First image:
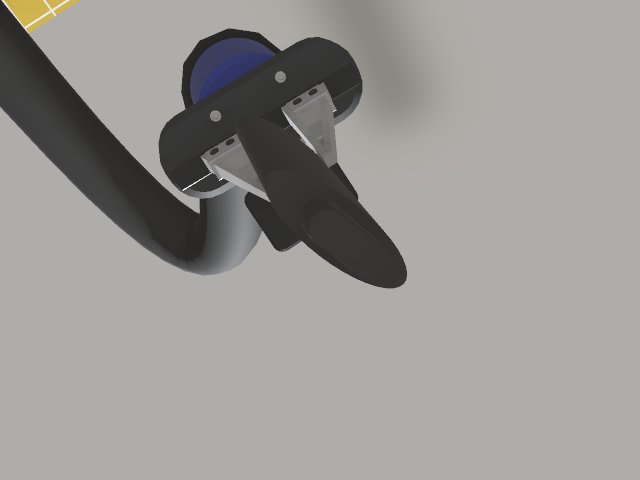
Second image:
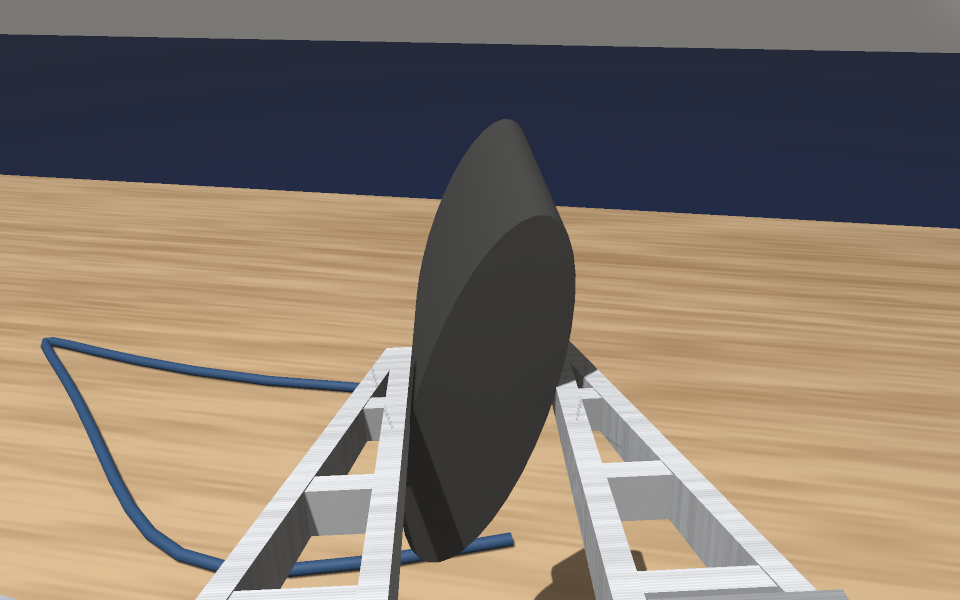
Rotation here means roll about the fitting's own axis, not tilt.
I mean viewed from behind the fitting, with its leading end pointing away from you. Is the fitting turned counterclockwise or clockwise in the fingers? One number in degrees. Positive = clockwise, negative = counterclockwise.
19
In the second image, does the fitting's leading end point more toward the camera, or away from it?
Away
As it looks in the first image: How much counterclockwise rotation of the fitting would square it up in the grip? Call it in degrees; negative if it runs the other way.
-19
